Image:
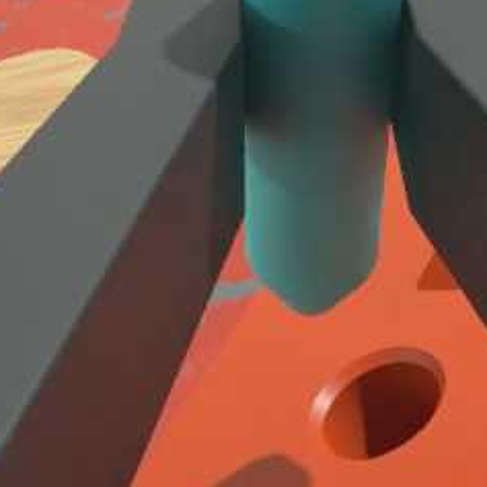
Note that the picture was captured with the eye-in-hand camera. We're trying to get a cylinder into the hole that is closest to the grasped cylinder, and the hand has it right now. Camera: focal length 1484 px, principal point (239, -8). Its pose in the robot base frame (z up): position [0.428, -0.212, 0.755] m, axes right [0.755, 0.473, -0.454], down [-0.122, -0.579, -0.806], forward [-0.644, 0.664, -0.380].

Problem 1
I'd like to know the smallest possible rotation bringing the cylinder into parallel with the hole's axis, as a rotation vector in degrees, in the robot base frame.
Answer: [-3, -32, 0]
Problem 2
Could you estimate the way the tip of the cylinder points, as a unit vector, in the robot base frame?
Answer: [-0.53, 0.05, -0.85]
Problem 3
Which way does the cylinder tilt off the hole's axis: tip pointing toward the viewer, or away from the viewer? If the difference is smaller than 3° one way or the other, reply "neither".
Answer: away
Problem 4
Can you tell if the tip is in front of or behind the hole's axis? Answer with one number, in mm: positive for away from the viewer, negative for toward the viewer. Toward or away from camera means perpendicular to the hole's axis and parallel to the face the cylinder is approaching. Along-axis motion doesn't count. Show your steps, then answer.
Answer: Tip at (309, 292), hole at (375, 402)
Gap along the axis ≈ 16.7 mm
Pushed straight in, it lands at (374, 401)
Its miss has a component of 1.3 px away from the viewer
Scale that way ≈ 5.73 px/mm
Offset = 1.3 / 5.73 = 0.2 mm
Answer: +0.2
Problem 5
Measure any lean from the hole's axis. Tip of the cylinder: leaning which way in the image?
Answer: Left
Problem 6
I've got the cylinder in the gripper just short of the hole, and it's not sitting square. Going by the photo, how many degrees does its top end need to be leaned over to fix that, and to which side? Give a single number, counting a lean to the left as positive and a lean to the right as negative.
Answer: 19°
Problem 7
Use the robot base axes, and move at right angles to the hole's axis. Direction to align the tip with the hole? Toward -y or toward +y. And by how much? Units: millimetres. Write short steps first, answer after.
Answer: Move to the right ≈ 0.1 mm, along [0.67, 0.74, 0.00]
Move away from the viewer ≈ -0.2 mm, along [-0.74, 0.67, 0.00]
y: 0.1 × 0.74 + -0.2 × 0.67 = -0.1 mm
Answer: -y, 0.1 mm
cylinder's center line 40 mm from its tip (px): (319, 31)
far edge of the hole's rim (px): (355, 367)
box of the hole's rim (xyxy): [318, 354, 435, 452]
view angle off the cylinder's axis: 35°
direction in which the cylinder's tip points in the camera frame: [0.01, 0.72, 0.69]
